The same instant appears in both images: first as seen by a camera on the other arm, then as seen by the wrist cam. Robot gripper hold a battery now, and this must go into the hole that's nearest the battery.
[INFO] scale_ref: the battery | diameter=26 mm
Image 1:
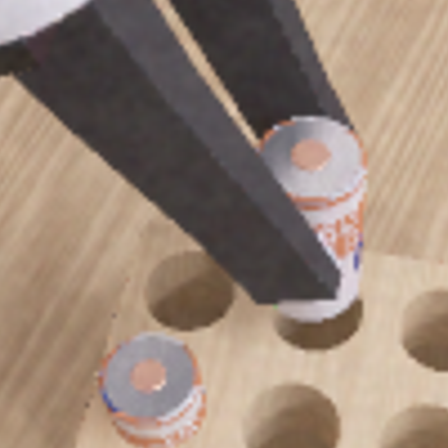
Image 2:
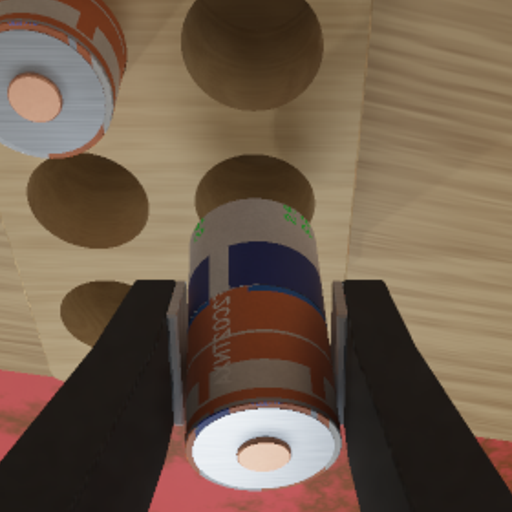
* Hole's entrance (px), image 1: (316, 309)
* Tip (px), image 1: (310, 280)
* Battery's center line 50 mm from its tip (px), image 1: (310, 157)
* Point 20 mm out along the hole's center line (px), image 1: (315, 272)
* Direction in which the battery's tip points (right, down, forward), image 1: [0.00, 0.54, 0.84]
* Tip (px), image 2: (252, 247)
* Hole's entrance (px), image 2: (255, 205)
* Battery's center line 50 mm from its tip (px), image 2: (263, 451)
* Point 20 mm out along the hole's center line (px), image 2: (252, 267)
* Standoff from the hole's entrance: 16 mm
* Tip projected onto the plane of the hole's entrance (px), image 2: (254, 200)
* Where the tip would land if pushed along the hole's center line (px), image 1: (311, 309)
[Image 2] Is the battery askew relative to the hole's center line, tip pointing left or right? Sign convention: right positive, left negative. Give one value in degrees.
-4
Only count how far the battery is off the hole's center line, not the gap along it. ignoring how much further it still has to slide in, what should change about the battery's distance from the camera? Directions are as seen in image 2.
make it farther
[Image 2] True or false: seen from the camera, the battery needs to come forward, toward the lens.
False
